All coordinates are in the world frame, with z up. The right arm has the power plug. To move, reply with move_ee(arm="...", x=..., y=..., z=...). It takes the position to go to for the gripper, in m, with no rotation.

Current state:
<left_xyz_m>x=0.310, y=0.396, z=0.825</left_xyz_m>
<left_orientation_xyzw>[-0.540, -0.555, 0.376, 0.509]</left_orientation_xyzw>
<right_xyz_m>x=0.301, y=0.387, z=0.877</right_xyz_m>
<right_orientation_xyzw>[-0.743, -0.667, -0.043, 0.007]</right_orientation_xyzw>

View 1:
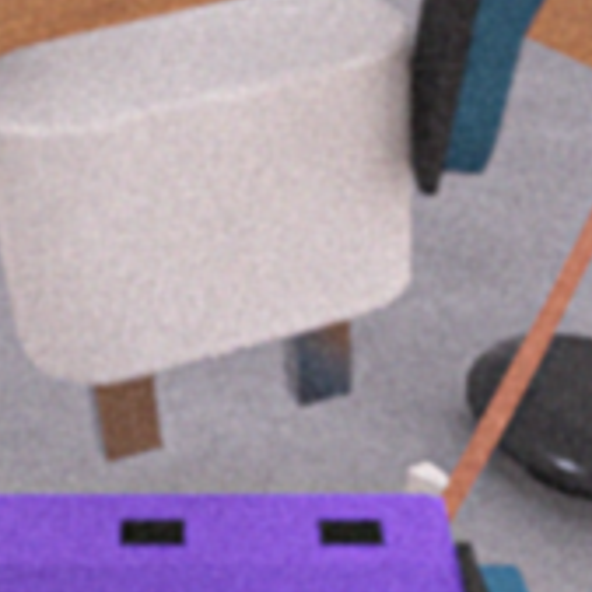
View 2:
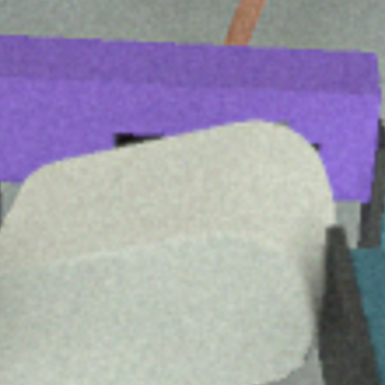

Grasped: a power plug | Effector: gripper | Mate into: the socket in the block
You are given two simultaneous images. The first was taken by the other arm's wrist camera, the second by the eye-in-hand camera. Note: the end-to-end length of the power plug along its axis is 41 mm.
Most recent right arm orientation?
[-0.743, -0.667, -0.043, 0.007]
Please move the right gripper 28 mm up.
move_ee(arm="right", x=0.301, y=0.387, z=0.905)
